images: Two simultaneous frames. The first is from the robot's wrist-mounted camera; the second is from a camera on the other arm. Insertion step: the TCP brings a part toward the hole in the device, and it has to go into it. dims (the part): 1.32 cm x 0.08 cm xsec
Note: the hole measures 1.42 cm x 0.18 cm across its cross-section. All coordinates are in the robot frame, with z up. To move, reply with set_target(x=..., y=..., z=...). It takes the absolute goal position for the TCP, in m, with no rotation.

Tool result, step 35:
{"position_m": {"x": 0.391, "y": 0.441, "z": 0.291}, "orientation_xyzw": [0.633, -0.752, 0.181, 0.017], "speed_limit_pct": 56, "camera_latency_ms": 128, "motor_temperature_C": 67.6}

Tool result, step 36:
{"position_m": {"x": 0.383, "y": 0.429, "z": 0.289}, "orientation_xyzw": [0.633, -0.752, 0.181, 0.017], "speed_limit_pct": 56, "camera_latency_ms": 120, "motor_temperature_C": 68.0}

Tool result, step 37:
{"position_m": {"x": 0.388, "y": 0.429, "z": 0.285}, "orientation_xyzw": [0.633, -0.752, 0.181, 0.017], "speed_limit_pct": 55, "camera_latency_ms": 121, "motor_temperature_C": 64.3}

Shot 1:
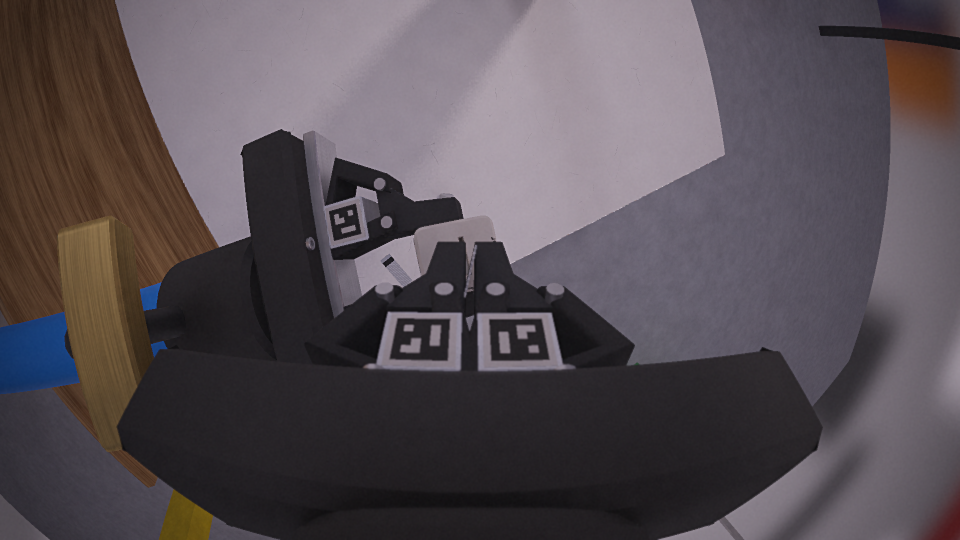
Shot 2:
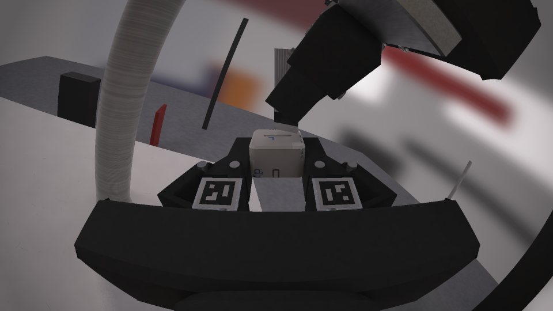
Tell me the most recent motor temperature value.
64.3 C
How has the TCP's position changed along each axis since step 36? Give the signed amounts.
{"x": 0.005, "y": 0.000, "z": -0.004}
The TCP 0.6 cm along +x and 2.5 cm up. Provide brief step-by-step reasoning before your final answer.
Now at {"x": 0.388, "y": 0.429, "z": 0.285}
Move by {"x": 0.006, "y": 0.000, "z": 0.025}
x: 0.388 + 0.006 = 0.394
y: 0.429 + 0.000 = 0.429
z: 0.285 + 0.025 = 0.310
Final answer: set_target(x=0.394, y=0.429, z=0.310)
